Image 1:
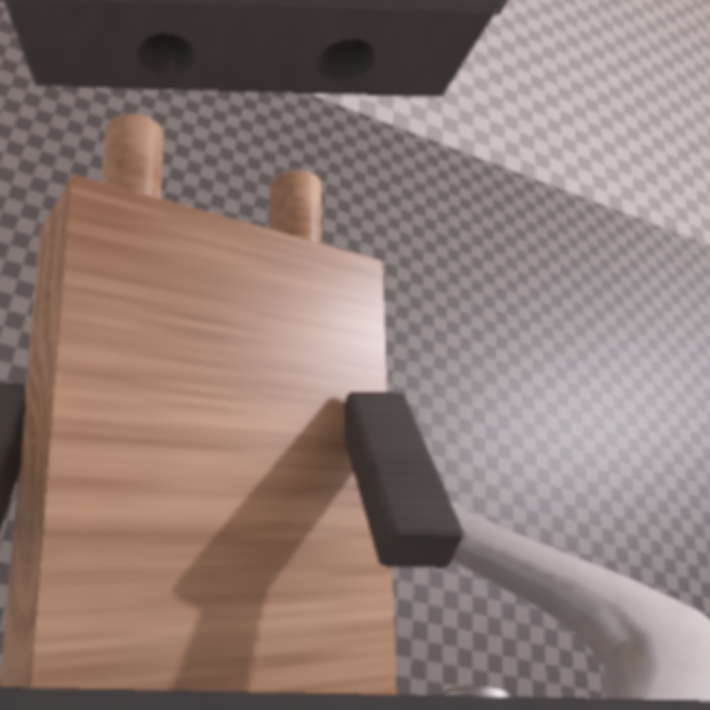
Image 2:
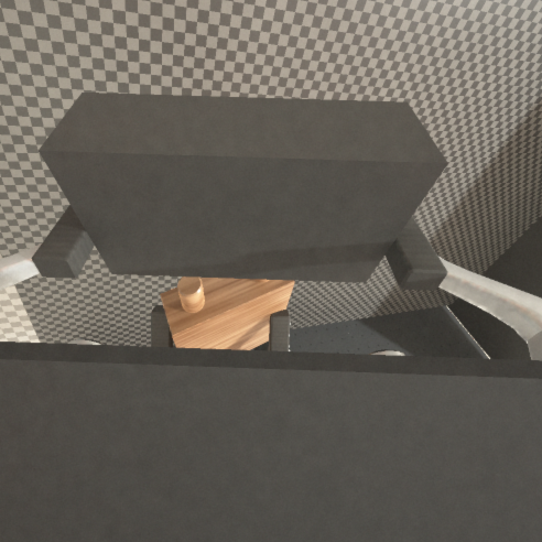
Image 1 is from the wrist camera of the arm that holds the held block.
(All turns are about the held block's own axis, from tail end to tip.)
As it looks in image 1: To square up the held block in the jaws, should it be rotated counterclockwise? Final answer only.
yes

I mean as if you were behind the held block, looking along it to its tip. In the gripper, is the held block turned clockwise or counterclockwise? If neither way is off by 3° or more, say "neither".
clockwise

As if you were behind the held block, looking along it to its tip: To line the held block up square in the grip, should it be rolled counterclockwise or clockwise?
counterclockwise
